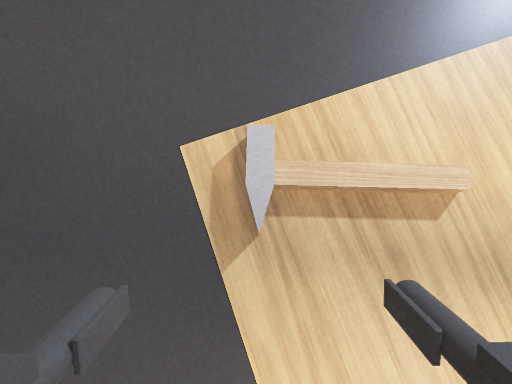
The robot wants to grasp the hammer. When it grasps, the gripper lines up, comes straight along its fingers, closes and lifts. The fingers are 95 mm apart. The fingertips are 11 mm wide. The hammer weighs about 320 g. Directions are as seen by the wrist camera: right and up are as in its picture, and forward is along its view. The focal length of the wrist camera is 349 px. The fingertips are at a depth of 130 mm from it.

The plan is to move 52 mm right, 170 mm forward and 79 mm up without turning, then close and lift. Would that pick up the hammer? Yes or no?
No

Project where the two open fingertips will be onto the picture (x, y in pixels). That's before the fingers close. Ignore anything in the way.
(261, 145) and (371, 143)

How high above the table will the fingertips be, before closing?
9 mm
